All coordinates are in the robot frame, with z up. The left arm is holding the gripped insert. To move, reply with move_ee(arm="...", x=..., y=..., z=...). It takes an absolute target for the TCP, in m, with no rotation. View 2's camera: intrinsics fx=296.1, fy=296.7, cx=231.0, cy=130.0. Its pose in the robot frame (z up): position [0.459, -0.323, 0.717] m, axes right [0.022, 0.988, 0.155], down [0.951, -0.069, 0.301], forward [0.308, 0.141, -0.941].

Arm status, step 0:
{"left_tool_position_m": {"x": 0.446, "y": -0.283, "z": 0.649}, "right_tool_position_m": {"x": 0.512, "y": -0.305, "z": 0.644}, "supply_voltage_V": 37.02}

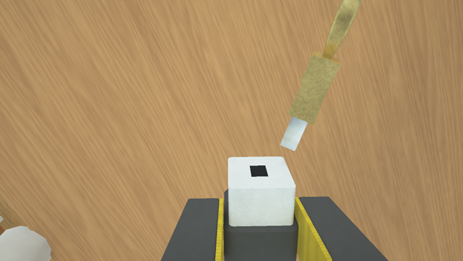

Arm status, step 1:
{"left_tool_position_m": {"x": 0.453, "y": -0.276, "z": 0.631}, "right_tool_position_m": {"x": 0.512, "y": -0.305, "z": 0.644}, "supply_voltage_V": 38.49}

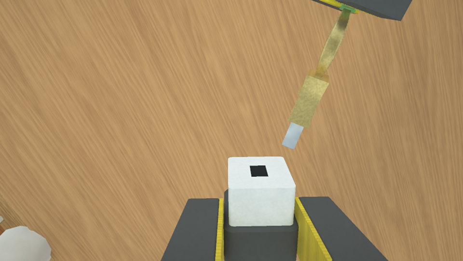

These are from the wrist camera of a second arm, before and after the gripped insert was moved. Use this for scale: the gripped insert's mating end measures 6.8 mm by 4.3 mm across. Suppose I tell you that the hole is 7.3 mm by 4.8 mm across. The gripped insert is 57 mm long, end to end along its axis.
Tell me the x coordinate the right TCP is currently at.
0.512
